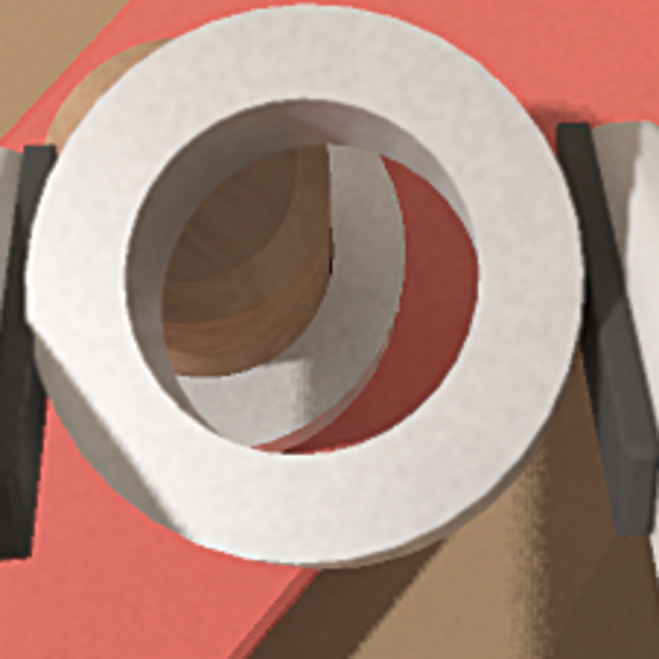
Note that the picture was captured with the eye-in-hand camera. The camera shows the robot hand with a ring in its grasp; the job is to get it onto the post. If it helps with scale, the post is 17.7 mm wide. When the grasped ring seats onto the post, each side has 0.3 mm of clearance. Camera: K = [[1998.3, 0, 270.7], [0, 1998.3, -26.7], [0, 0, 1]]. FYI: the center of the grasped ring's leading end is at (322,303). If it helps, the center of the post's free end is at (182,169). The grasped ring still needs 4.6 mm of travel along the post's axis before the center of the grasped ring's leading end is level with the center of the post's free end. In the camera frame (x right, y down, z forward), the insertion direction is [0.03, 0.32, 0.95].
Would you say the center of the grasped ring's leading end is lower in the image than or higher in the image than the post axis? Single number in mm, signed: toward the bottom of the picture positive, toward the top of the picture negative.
8.8

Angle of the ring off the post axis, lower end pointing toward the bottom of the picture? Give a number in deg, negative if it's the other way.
0

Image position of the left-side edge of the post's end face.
(67,169)

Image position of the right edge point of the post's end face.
(296,168)

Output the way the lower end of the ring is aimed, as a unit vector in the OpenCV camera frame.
[0.13, 0.31, 0.94]

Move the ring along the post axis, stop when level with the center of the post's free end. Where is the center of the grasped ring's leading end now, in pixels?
(322,316)

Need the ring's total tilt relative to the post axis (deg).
6°
